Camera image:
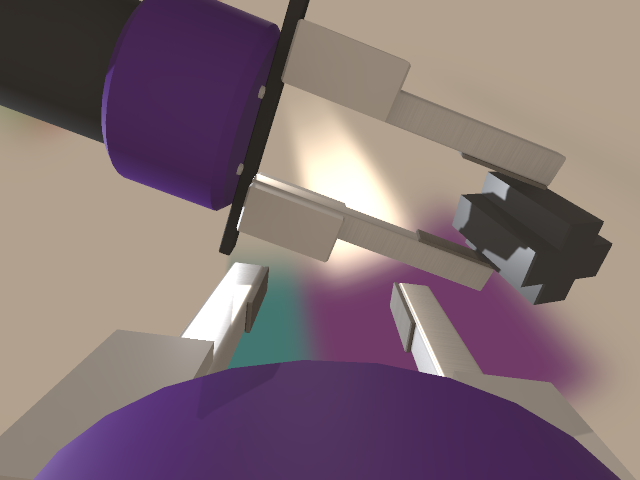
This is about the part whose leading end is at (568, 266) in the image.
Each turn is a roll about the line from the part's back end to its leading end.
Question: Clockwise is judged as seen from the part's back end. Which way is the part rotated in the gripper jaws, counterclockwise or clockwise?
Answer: Clockwise
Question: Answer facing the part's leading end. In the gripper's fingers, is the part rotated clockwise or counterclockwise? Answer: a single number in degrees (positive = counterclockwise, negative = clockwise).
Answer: 15.1
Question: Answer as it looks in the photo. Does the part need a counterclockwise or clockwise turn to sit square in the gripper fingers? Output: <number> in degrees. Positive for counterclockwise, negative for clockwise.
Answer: -15.1
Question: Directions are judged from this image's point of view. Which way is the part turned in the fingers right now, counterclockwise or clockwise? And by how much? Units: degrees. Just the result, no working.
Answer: Counterclockwise, 15.1°
